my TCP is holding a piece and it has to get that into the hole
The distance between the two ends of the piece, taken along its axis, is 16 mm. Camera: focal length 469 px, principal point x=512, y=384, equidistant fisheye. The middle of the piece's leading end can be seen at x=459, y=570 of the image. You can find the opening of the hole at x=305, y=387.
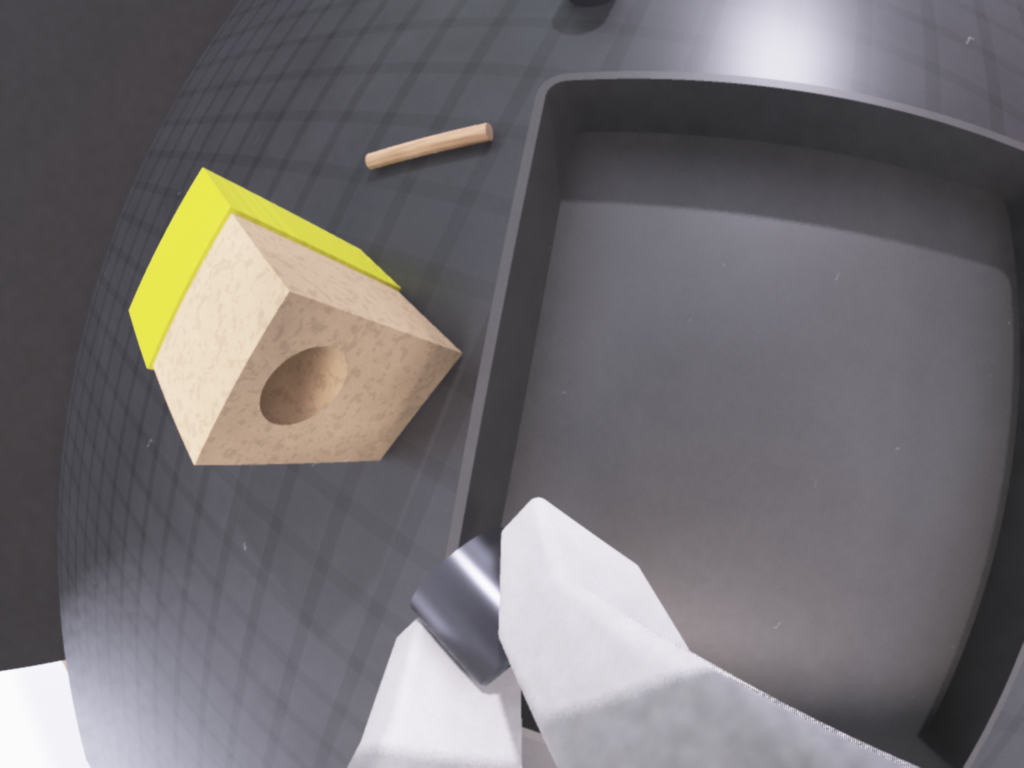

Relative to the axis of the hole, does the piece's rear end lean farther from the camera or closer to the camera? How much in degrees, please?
6° closer

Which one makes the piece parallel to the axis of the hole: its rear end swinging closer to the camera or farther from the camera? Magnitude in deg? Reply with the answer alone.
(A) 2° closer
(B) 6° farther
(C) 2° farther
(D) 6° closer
B

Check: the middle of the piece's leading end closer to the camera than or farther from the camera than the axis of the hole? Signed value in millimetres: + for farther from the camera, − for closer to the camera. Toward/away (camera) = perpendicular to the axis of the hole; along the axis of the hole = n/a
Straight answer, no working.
-0.4

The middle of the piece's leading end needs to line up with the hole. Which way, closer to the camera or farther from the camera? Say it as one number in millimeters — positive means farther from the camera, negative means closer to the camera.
0.4
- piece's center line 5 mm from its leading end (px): x=480, y=593
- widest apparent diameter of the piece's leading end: 123 px
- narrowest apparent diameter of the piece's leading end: 31 px
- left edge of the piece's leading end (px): x=413, y=609
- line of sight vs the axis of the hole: 53°
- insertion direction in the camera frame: [-0.69, -0.64, 0.34]
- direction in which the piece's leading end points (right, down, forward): [-0.68, -0.59, 0.43]
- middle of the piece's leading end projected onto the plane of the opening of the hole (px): x=307, y=383
